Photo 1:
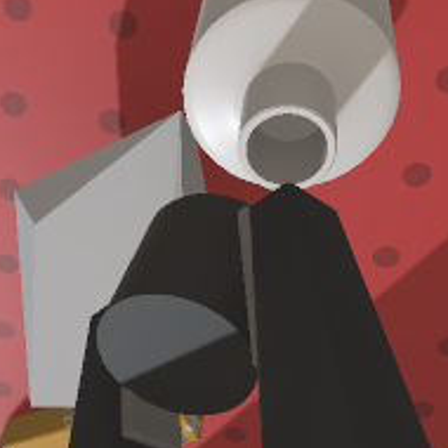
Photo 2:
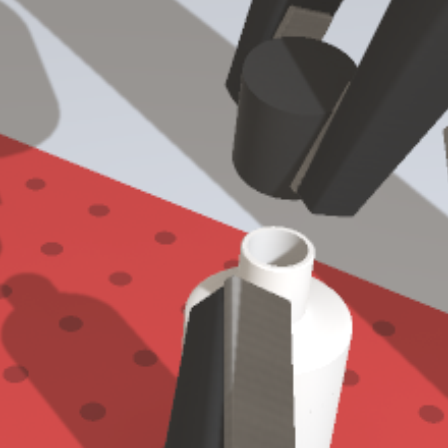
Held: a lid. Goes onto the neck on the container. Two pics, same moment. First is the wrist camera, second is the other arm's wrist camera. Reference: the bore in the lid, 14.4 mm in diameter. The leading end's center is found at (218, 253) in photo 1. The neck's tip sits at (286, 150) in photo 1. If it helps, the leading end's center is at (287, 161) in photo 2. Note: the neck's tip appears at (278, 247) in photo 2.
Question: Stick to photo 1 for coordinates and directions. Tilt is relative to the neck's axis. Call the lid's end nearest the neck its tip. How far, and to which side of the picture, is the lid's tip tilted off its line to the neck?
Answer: 10° to the right
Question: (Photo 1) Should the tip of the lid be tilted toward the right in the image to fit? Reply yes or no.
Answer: no
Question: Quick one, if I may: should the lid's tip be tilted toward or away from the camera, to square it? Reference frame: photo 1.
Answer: Away
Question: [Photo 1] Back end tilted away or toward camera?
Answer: away
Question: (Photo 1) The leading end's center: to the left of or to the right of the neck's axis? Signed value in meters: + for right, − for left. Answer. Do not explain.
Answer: -0.0071
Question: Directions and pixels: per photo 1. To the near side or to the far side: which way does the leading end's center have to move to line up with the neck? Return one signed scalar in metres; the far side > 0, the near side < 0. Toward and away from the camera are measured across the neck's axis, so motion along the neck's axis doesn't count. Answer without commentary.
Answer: -0.0017
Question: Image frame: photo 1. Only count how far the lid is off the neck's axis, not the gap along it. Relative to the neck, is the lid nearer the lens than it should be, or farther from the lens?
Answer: Farther
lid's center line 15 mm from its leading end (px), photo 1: (182, 340)
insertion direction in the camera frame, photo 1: [0.17, -0.63, 0.76]
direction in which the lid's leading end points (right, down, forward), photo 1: [0.34, -0.67, 0.66]
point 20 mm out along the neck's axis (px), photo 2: (291, 150)
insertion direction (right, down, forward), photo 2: [-0.08, 0.77, 0.63]
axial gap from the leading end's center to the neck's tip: 0.0224 m
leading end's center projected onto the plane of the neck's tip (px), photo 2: (272, 272)
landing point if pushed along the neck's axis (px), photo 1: (231, 157)
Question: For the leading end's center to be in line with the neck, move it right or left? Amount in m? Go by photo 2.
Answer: right, 0.0004 m
